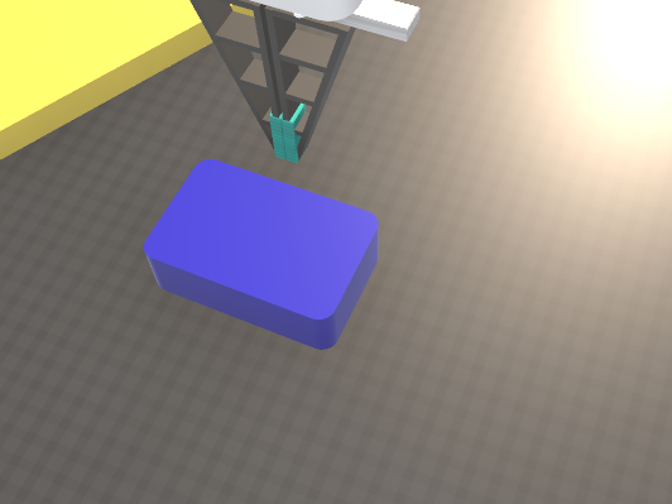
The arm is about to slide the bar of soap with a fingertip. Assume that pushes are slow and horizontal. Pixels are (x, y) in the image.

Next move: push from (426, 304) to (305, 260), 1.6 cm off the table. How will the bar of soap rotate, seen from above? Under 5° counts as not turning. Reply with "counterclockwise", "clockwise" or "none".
none
